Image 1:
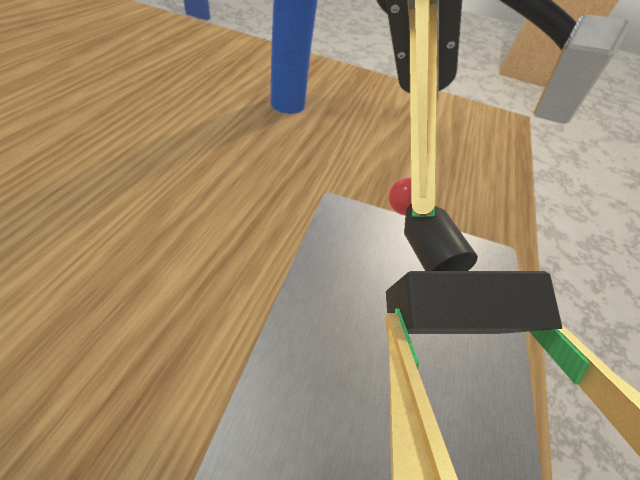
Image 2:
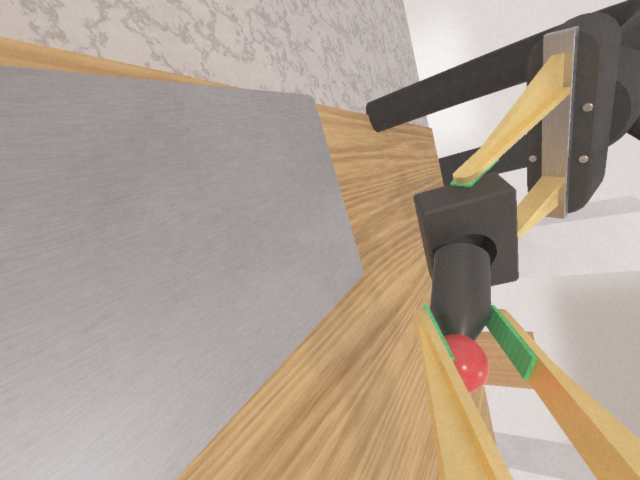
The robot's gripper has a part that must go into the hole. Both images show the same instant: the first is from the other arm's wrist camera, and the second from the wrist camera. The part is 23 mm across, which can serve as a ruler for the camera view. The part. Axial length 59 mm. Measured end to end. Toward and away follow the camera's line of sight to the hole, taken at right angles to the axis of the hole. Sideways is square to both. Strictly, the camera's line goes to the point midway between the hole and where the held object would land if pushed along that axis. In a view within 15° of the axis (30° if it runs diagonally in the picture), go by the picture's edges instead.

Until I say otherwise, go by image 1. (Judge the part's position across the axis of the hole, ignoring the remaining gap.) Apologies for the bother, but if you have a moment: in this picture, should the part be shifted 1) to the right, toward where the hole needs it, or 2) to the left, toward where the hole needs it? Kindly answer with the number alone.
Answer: 2
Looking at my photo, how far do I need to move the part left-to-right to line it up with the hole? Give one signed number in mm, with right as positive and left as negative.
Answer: -4 mm
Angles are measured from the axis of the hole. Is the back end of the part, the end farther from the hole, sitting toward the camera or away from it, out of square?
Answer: Away from it
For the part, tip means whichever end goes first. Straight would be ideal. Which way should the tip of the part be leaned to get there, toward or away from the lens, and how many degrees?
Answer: Away from the lens, 12.8°
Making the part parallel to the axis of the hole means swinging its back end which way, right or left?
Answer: right
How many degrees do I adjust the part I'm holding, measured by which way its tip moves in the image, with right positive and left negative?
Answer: -21.6°
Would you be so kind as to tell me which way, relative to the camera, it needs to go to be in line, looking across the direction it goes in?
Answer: Toward the camera
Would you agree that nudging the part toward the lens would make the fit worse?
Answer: No
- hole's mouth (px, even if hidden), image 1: (447, 282)
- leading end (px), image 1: (453, 268)
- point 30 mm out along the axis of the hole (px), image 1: (438, 217)
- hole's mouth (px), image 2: (469, 256)
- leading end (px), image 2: (461, 257)
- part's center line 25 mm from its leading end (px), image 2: (459, 306)
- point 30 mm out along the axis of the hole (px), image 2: (494, 298)
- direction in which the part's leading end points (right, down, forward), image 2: [0.28, -0.78, 0.56]
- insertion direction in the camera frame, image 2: [0.05, -0.54, 0.84]
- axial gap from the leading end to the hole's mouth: 7 mm
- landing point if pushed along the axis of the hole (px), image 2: (456, 249)
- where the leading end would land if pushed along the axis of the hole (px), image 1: (456, 284)
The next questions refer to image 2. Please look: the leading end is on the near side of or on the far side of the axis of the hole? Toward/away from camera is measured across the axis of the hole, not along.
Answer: near side
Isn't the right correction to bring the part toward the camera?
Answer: No
